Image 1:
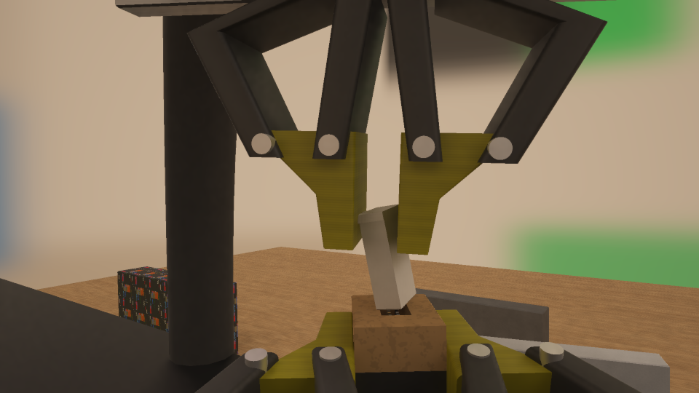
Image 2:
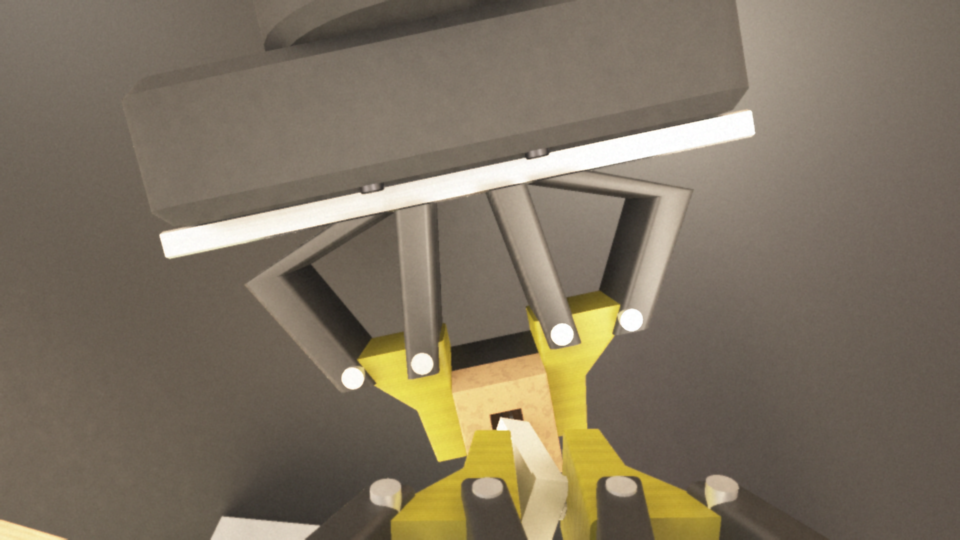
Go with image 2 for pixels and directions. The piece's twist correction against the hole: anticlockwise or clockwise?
The twist correction is anticlockwise.
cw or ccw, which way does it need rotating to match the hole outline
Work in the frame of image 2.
ccw
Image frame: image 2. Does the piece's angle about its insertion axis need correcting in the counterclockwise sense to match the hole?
Yes.
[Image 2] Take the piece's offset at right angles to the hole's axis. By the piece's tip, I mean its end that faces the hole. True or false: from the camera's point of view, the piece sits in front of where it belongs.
False
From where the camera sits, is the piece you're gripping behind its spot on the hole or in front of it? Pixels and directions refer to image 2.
Behind
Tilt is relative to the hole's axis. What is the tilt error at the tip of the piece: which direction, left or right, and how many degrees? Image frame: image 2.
Left, 10°
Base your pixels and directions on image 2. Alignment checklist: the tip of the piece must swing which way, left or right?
right
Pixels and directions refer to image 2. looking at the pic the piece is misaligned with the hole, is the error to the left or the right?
to the left
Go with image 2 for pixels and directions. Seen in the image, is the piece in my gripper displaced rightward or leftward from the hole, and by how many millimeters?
Leftward, 1.0 mm
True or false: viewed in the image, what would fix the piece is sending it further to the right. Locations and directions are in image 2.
True
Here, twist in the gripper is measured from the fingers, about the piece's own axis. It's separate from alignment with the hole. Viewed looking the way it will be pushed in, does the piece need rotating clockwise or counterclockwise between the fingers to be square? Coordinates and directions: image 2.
counterclockwise
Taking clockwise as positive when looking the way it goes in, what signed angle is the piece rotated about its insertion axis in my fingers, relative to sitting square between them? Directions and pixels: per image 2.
17°
